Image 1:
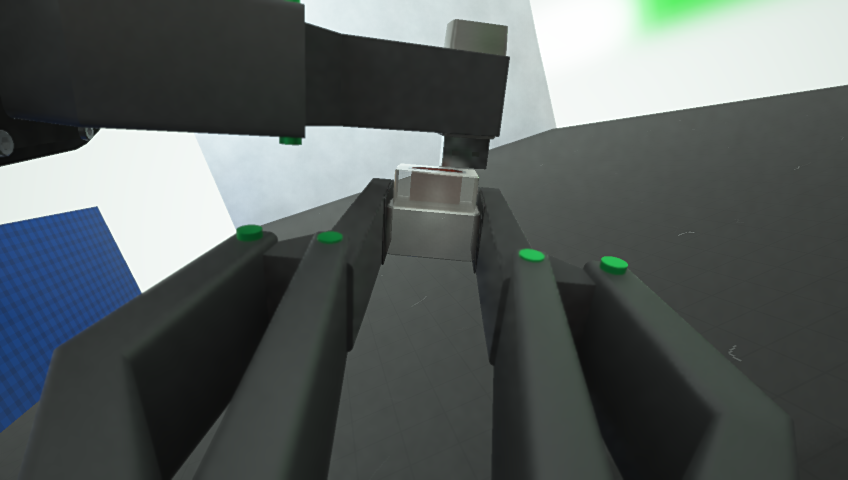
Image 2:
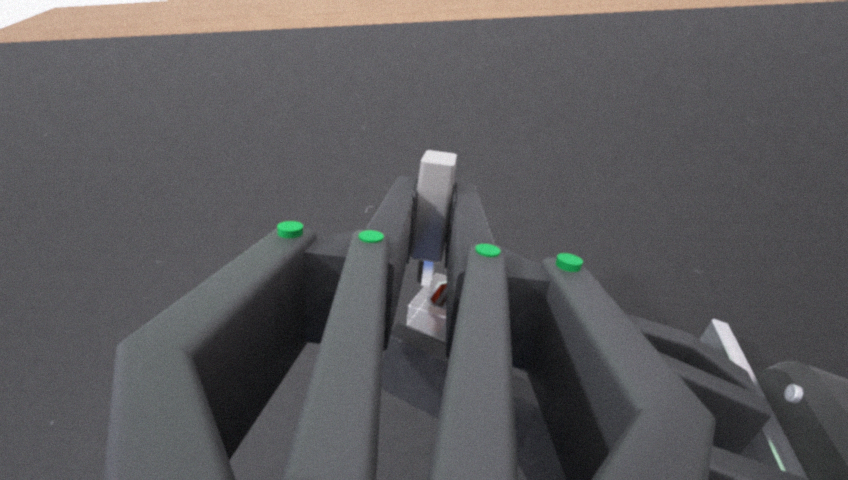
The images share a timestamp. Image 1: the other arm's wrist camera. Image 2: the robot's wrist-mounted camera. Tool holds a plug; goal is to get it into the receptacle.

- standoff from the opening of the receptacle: 0.1 mm
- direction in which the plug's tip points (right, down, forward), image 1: [-0.08, 0.95, 0.31]

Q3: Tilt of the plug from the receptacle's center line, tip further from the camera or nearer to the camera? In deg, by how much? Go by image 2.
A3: 0°
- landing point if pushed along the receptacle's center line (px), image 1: [461, 167]
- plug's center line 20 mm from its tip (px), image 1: [469, 97]
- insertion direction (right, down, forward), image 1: [-0.08, 0.95, 0.31]
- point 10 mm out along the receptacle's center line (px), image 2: [447, 264]
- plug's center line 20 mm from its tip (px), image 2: [432, 218]
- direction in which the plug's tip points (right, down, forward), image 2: [-0.10, 0.91, 0.41]
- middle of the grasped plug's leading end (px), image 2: [425, 275]
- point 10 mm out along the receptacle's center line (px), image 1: [440, 133]
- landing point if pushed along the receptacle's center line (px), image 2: [425, 275]
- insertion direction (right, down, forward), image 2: [-0.10, 0.91, 0.41]

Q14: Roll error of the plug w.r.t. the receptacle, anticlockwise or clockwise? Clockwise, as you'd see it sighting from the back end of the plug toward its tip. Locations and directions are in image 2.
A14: anticlockwise

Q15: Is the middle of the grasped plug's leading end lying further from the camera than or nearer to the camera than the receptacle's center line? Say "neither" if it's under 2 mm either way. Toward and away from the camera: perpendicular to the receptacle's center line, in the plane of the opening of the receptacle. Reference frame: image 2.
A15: further

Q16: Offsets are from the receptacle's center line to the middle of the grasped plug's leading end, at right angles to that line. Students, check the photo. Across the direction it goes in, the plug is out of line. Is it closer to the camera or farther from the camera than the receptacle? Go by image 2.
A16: Farther
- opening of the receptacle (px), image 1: [437, 169]
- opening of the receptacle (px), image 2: [442, 293]
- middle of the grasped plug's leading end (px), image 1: [461, 167]

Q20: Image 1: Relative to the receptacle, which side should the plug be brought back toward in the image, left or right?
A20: Left
